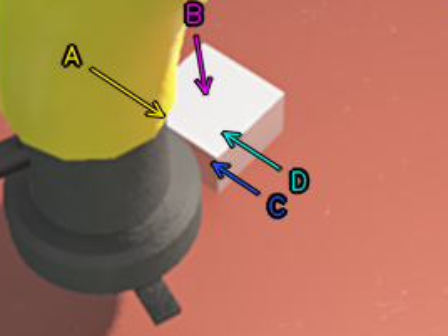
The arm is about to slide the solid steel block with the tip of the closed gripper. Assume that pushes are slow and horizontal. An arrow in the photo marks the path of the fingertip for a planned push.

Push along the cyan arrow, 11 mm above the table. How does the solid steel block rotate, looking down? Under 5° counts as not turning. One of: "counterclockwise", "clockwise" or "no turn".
no turn
